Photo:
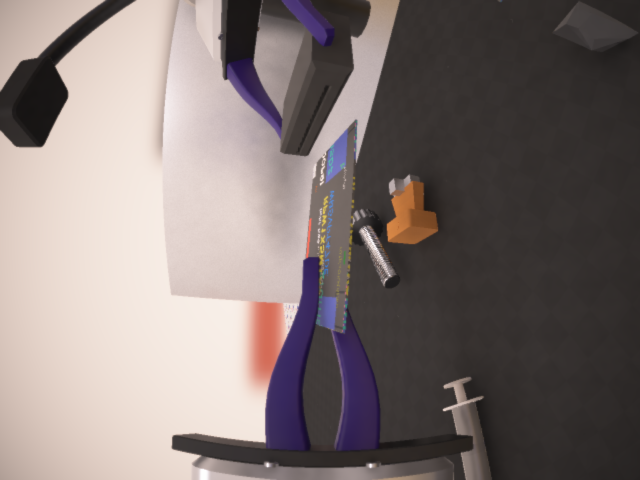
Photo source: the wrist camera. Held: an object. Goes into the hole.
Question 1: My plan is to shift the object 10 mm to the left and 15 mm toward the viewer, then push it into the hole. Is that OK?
No. Swing the object's back end 4.5° to the right and 2.8° toward the viewer, pivoting on its leading end. Turn it 4.4° anticlockwise, as seen from its back end. Then make that move, and slide it straight in.
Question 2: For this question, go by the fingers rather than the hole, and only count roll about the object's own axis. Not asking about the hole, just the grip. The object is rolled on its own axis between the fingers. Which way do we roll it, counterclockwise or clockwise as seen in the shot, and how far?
Counterclockwise, 20.6°
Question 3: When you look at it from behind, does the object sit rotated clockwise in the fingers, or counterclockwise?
clockwise
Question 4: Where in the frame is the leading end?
(332, 145)
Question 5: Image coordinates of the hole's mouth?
(310, 124)
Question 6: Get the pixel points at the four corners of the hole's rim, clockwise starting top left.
(325, 88), (328, 88), (299, 152), (297, 151)
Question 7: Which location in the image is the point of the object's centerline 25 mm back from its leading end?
(328, 192)
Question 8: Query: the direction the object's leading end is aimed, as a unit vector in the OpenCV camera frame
[0.08, -0.98, 0.19]
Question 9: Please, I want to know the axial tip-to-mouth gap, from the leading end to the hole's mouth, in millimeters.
2
